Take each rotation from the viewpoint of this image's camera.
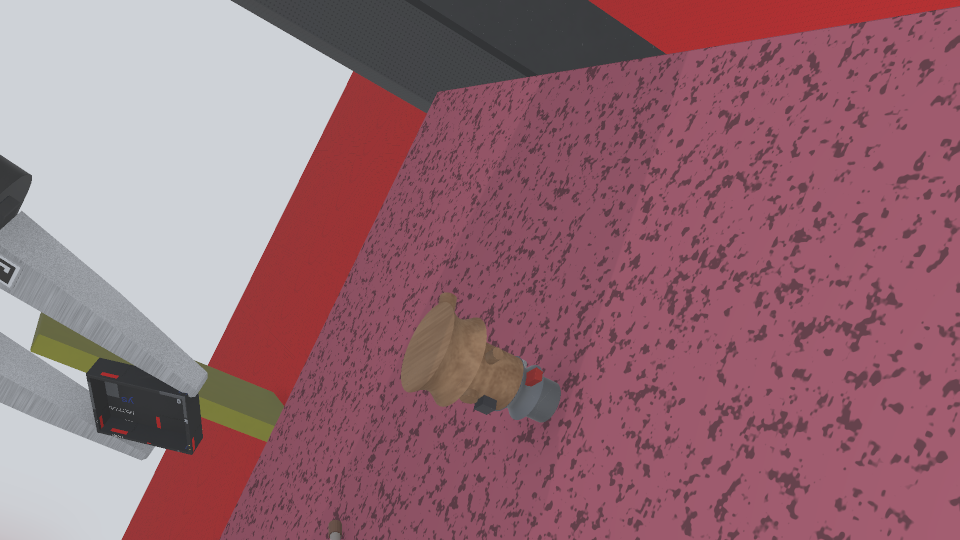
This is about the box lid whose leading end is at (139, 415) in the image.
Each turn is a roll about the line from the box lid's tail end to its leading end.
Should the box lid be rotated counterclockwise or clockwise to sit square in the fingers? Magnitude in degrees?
30 deg clockwise
